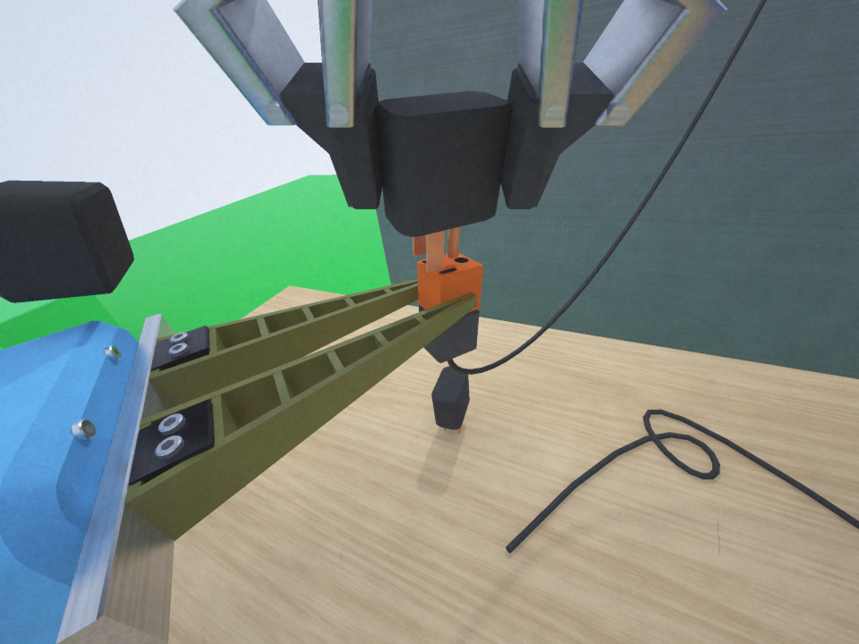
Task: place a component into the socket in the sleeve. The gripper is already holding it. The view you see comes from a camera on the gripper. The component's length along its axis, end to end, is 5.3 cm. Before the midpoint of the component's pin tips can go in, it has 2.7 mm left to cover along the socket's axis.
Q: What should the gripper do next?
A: Swing the component's tail end 14° away from the camera, pivoting on its leading end. Turn it 7° counterclockwise, as seen from its tail end. Shift the component 0.42 cm right and 0.30 cm away from the camera. Then guide it straight in.

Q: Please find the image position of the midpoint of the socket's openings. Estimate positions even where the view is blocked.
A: (449, 263)

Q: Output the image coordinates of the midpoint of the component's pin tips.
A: (439, 259)

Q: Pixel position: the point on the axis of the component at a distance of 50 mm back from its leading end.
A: (443, 113)

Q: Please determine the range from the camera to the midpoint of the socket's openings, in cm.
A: 13.3 cm

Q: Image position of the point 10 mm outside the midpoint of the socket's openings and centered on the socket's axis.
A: (450, 238)

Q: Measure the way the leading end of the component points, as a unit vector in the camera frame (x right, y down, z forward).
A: [0.00, 0.71, 0.70]

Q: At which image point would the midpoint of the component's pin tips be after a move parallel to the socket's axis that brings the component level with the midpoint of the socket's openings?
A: (439, 265)

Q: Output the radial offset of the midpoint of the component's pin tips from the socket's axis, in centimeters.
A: 0.51 cm
